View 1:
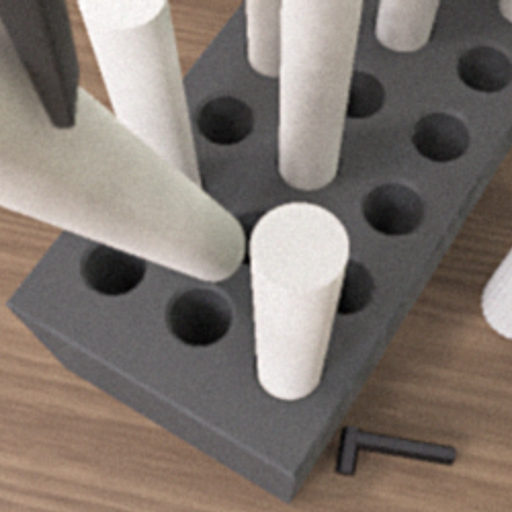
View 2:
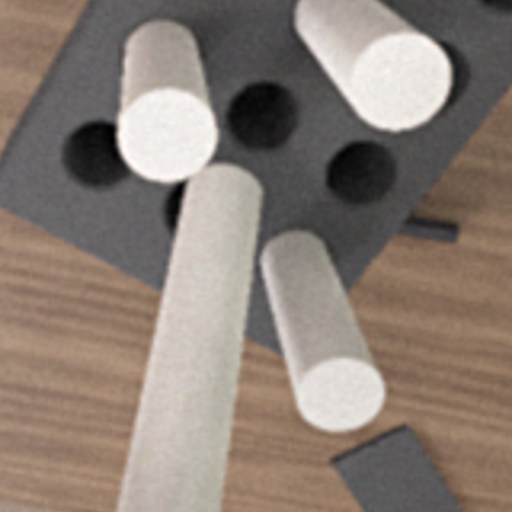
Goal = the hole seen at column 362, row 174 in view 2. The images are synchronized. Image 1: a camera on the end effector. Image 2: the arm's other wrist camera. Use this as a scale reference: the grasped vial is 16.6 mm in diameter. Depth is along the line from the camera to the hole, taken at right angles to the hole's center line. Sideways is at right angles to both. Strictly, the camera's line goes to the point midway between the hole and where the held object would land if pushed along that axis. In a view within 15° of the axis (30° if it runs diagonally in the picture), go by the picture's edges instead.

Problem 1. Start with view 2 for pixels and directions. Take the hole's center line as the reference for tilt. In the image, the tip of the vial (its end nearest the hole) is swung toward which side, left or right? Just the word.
right

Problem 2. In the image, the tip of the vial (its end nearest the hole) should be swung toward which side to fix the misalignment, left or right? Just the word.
left

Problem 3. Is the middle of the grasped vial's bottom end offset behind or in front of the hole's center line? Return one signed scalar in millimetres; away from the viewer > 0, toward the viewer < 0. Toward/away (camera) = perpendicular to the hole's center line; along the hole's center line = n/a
-16.2

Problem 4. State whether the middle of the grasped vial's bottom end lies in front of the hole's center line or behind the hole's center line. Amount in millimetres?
In front, 16.2 mm

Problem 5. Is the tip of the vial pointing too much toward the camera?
Yes
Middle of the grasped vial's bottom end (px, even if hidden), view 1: [214, 246]
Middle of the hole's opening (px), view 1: [343, 284]
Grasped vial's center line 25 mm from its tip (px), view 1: [176, 224]
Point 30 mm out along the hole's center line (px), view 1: [362, 206]
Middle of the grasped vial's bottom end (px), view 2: [225, 186]
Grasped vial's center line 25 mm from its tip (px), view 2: [209, 278]
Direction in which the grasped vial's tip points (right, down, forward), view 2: [0.21, -0.69, 0.69]
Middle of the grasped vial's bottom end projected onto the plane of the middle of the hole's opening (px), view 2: [220, 165]
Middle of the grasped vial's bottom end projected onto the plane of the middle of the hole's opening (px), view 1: [218, 274]

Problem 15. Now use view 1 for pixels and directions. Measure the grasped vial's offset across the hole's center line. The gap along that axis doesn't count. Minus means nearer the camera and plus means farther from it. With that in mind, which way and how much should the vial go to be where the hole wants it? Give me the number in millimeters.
-1.8 mm

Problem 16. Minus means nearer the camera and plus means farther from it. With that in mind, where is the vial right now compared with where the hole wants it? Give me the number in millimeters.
+1.8 mm
